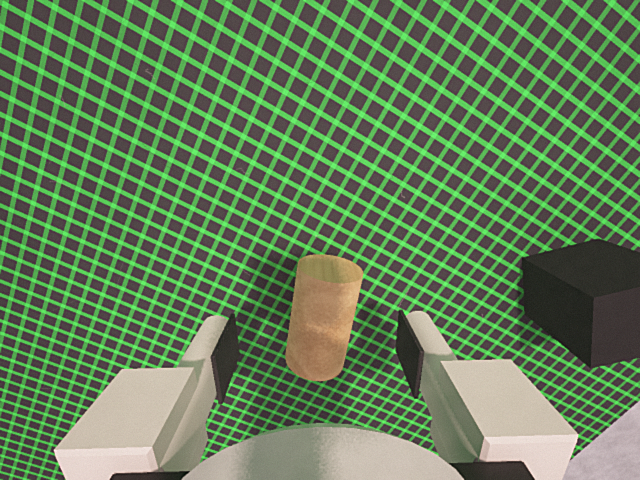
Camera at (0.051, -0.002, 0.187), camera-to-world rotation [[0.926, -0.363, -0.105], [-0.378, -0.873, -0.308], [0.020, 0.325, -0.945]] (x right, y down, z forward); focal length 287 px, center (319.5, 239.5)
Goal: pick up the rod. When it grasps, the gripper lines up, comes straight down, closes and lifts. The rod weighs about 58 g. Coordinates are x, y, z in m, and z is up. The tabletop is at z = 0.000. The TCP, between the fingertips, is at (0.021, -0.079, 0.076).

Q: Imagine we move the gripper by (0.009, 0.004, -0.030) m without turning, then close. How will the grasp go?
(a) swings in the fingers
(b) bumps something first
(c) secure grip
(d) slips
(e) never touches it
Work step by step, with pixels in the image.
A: Open fingertips: (263, 288) and (395, 285)
Their height above the table: 0.047 m
Way in: clear.
Between the pads: nothing. They close 0.005 m short of it.
Answer: e
